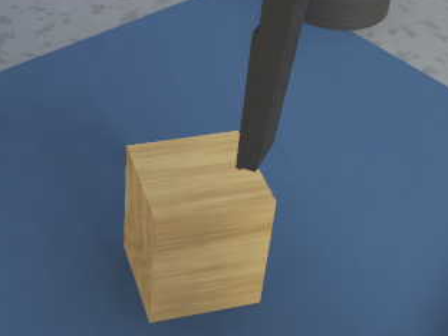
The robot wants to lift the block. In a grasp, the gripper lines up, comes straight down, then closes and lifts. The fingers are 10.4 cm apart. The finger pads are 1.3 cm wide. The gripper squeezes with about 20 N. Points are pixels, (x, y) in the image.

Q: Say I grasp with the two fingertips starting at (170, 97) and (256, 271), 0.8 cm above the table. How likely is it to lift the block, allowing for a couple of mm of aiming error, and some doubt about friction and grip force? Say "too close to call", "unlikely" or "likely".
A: unlikely
